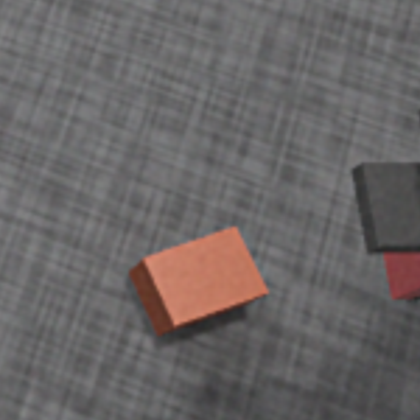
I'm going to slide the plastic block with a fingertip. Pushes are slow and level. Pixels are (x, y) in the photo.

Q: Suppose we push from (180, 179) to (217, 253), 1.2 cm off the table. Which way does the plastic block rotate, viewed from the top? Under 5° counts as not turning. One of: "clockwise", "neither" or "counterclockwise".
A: clockwise
